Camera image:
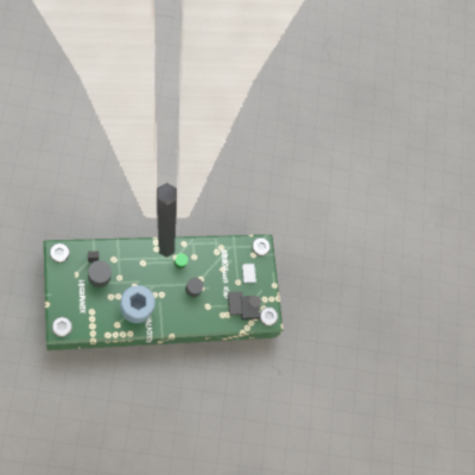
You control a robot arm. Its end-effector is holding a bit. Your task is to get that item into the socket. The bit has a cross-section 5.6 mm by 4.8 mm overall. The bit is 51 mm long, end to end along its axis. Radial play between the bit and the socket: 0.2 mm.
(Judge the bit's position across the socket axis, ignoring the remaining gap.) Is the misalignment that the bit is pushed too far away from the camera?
Yes
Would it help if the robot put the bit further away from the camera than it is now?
No
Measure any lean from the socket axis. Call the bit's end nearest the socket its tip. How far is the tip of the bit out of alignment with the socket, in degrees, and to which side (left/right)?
5 degrees, right
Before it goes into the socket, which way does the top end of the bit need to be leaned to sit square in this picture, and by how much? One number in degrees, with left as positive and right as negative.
-5°
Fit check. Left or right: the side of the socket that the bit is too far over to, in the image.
Right
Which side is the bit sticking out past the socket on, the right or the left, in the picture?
right
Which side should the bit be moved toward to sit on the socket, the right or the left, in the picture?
left
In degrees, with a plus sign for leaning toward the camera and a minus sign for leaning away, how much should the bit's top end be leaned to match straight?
-5°
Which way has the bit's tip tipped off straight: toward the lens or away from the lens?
Away from the lens, by 5°.
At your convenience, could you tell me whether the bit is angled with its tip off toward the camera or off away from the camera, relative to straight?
Away
